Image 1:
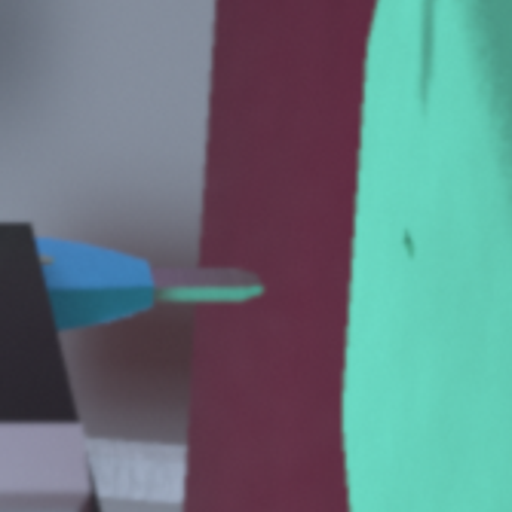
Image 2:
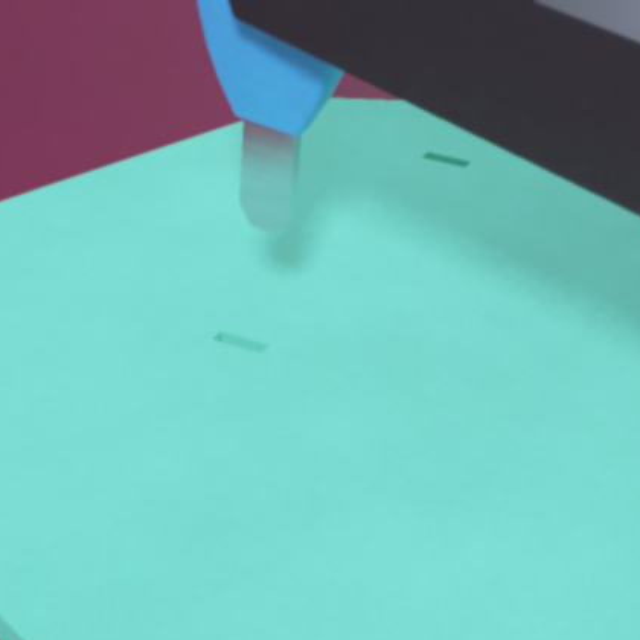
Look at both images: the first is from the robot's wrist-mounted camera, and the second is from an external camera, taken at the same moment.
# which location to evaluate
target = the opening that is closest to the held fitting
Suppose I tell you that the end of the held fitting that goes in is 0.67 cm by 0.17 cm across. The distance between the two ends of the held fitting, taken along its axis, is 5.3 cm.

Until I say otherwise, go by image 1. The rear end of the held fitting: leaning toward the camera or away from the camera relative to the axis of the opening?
toward

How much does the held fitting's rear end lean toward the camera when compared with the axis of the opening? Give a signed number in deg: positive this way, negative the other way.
5

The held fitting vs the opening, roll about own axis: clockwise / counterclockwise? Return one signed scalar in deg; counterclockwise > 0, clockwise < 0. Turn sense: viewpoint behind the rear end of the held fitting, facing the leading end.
0

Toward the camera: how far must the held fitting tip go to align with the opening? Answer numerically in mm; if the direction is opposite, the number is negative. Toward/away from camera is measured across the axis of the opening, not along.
-5

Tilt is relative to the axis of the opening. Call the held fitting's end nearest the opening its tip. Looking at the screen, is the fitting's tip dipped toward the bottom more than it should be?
No

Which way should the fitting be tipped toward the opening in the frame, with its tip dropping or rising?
dropping

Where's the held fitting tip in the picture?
(259, 283)

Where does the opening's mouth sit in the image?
(409, 244)

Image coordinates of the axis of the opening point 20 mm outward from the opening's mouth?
(257, 234)

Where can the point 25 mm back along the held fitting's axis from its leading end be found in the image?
(69, 283)

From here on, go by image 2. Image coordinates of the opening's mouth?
(240, 342)

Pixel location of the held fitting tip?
(266, 228)

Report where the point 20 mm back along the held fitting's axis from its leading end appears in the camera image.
(275, 75)

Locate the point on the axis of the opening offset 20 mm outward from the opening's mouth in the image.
(235, 199)

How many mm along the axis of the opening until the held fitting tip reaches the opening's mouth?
20 mm

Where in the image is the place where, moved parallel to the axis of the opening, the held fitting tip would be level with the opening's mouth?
(270, 372)

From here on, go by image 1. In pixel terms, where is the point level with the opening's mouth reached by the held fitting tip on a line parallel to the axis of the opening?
(413, 294)
